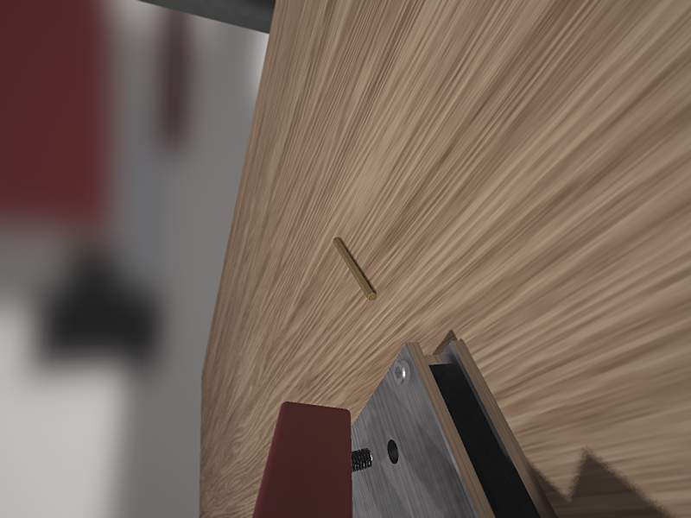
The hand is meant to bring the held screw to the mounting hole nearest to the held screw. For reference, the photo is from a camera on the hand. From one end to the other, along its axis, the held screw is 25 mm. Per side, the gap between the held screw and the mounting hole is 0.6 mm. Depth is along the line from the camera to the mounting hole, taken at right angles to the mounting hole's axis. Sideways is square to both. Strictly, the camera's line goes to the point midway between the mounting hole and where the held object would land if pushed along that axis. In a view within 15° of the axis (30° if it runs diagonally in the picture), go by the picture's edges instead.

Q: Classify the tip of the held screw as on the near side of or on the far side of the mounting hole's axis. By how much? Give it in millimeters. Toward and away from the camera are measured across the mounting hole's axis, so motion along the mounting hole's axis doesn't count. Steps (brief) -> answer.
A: Tip at [369, 457], mounting hole at [392, 451]
Gap along the axis ≈ 7.4 mm
Pushed straight in, it lands at [394, 453]
Its miss has a component of 1.0 px to the near side
Scale that way ≈ 1.67 px/mm
Offset = 1.0 / 1.67 = 0.6 mm
Answer: near side, 0.6 mm
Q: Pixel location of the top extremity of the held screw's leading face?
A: [367, 447]
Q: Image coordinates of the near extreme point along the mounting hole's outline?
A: [398, 450]
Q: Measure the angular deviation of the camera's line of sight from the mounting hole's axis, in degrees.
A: 63 deg
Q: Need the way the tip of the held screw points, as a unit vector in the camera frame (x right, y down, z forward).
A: [0.93, -0.05, 0.36]
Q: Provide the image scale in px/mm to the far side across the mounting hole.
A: 1.7
